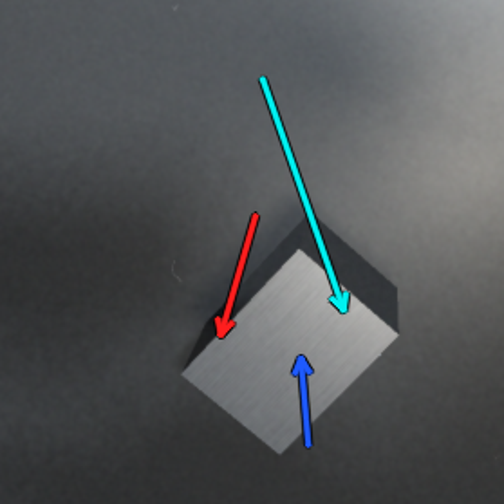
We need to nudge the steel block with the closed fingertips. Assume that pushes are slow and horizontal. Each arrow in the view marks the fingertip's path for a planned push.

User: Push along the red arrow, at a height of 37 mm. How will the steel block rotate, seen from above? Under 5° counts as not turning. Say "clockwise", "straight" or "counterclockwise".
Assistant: counterclockwise
